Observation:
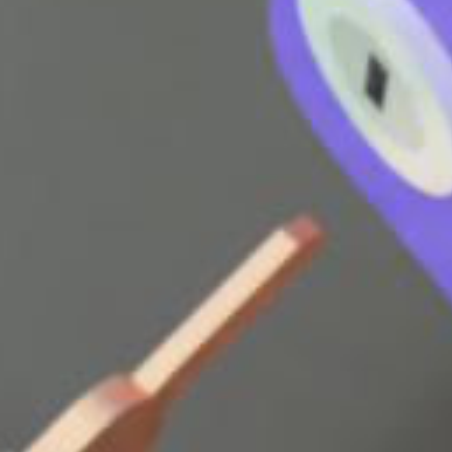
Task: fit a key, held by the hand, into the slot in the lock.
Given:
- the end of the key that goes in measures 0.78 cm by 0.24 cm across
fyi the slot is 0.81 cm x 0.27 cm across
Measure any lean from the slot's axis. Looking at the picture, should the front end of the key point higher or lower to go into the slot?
lower
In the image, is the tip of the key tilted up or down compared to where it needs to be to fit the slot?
up
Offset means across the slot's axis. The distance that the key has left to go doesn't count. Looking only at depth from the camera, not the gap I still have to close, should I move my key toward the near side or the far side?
Toward the near side.
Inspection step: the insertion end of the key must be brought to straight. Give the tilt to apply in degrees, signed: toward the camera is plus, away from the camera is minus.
-6°
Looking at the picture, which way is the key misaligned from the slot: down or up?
Down
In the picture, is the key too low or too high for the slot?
It's too low in the picture.
